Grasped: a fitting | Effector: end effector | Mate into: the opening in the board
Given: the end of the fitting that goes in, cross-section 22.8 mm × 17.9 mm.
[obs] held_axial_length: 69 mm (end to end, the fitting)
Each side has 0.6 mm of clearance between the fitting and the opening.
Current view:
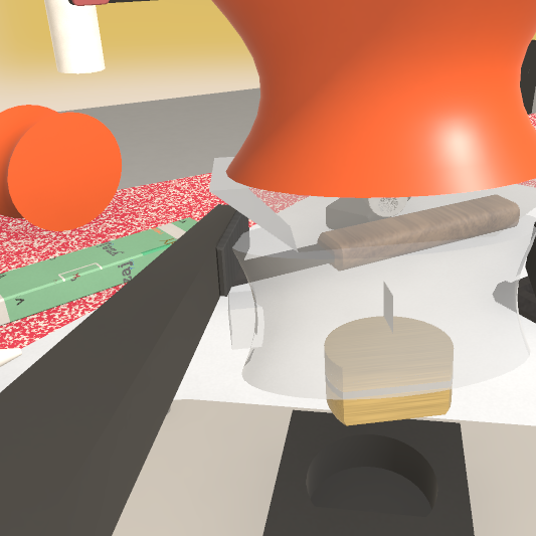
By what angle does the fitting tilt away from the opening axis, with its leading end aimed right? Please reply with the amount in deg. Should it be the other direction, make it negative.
2.9

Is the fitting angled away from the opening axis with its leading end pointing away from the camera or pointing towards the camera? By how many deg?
towards, 5.9°

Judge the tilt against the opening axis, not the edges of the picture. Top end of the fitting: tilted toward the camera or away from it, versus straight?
Away

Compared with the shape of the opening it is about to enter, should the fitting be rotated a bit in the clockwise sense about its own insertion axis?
Yes

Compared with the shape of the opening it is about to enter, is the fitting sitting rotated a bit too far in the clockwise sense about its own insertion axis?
No

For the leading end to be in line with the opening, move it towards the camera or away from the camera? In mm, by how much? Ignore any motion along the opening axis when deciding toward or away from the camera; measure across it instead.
towards, 7.8 mm

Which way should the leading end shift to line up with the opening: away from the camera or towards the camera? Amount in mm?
towards, 7.8 mm

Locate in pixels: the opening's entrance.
(371, 480)

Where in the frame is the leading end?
(388, 400)

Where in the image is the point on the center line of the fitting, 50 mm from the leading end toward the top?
(388, 126)

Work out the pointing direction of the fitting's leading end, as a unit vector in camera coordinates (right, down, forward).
[0.04, 0.93, 0.36]

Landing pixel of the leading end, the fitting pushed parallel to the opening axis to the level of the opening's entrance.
(385, 450)
